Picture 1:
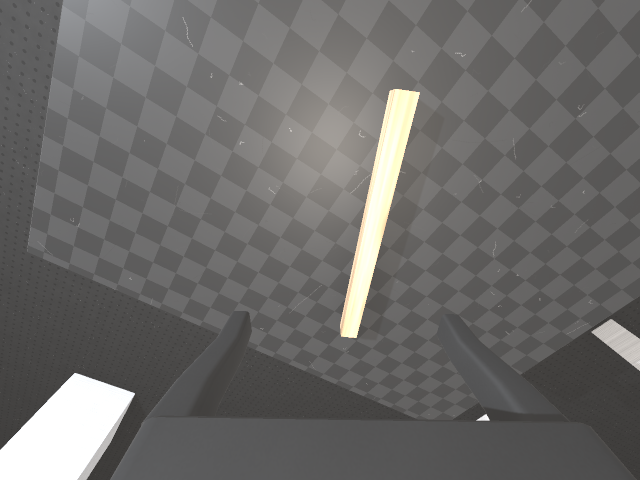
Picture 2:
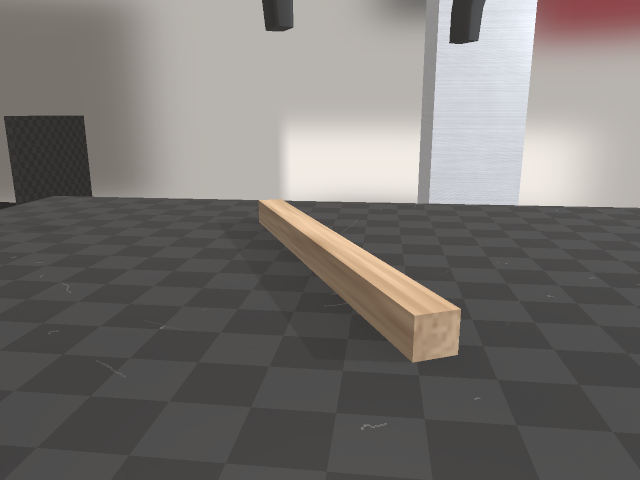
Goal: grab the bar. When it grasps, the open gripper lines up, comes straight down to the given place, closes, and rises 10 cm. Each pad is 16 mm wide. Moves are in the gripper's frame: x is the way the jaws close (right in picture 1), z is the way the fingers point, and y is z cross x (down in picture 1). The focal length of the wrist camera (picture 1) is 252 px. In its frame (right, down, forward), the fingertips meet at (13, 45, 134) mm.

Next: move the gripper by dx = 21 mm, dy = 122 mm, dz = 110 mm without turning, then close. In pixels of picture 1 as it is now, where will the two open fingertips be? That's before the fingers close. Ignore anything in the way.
(305, 332) and (393, 333)

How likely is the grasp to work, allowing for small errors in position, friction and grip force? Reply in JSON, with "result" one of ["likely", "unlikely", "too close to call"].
{"result": "likely"}
